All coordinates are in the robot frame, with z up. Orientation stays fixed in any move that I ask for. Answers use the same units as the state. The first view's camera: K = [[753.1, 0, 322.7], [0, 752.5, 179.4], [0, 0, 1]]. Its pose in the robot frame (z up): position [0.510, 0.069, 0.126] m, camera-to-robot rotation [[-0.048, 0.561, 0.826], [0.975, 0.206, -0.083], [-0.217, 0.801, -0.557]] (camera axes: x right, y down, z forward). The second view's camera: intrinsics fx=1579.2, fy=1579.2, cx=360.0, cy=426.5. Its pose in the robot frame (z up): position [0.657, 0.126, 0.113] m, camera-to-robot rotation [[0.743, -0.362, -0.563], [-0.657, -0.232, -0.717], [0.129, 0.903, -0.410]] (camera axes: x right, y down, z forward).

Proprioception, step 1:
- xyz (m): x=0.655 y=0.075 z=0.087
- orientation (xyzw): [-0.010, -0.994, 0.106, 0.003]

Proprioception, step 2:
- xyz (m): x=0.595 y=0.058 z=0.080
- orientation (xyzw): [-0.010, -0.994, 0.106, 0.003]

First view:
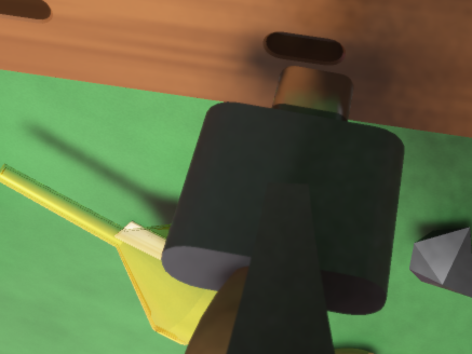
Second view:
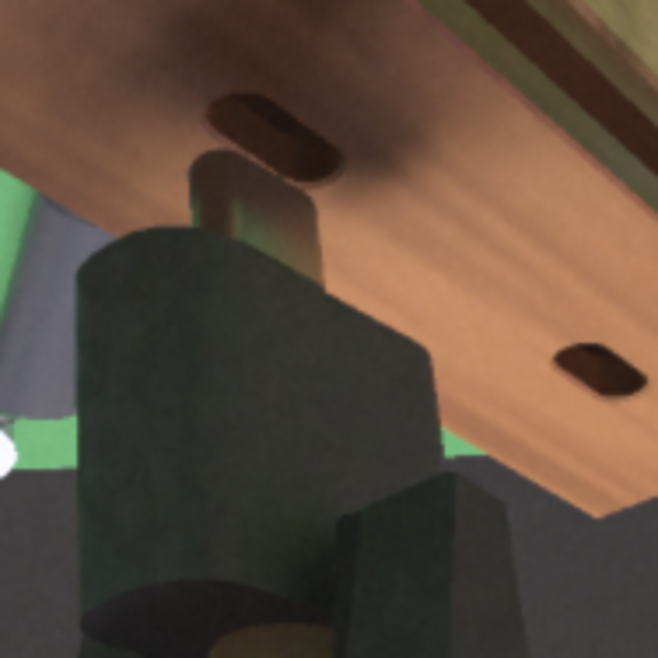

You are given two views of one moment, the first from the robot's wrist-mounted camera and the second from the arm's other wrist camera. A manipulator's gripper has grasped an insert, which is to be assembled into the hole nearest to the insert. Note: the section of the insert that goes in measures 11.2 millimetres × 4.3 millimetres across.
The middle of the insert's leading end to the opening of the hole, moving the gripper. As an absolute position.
x=0.595 y=0.055 z=0.075
